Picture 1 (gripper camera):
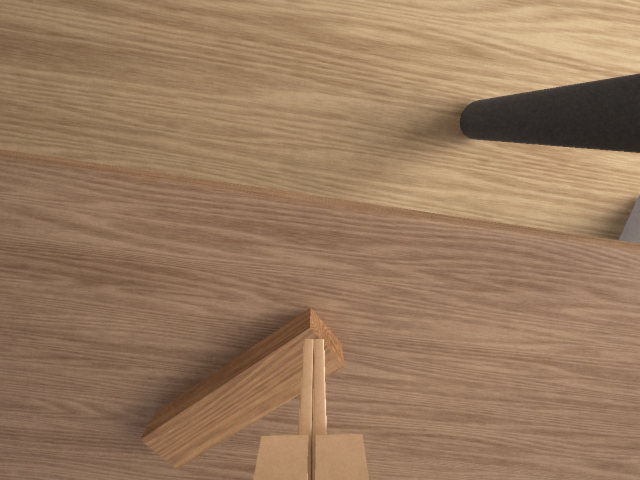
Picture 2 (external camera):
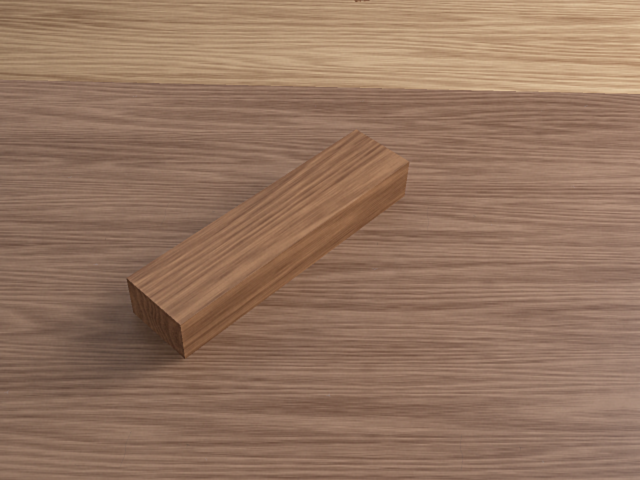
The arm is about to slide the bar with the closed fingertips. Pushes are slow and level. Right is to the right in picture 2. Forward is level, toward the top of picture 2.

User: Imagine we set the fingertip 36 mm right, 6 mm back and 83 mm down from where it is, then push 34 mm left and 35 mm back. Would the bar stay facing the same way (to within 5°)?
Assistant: Yes
